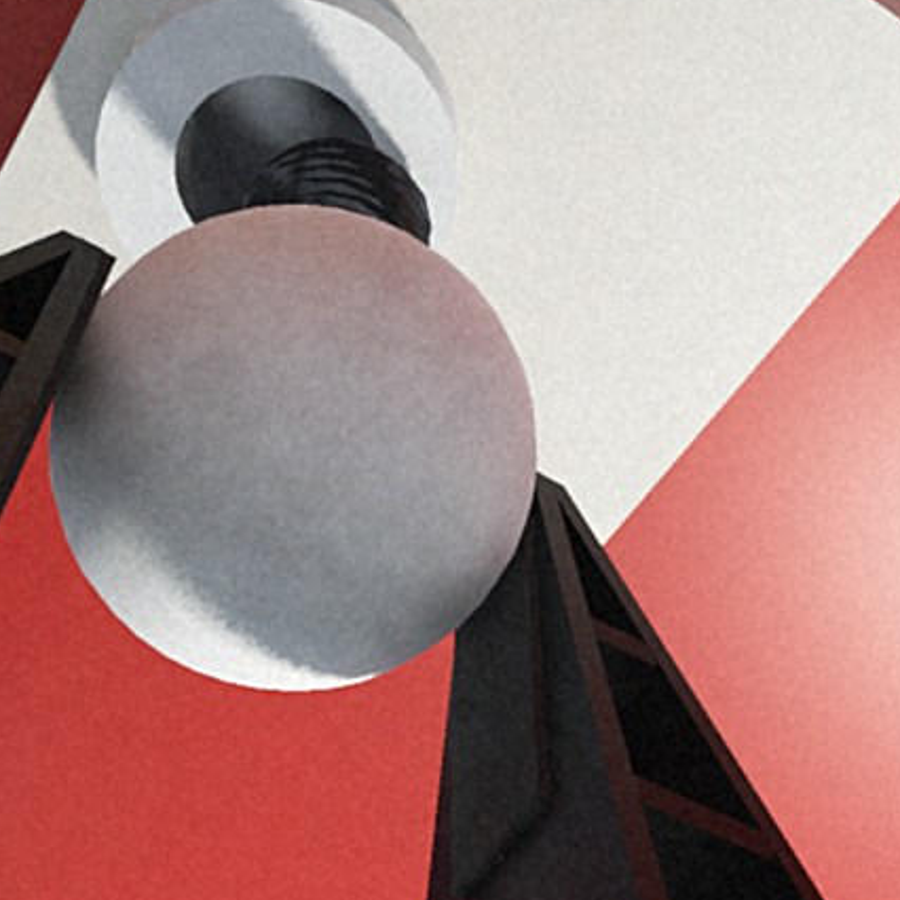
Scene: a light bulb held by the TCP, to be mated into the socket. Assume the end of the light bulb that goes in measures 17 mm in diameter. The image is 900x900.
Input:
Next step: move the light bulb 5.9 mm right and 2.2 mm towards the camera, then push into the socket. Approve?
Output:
Not yet. That move goes the wrong way. Shift the light bulb 5.9 mm left and 2.2 mm towards the camera. Then push it straight in.
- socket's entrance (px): [278, 176]
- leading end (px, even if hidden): [337, 222]
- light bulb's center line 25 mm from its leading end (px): [312, 361]
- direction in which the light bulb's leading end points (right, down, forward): [0.00, -0.56, 0.83]
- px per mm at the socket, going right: 11.4
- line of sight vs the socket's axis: 23 deg
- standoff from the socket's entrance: 1.7 mm
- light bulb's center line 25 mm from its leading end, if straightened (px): [313, 358]
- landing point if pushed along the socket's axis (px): [338, 214]
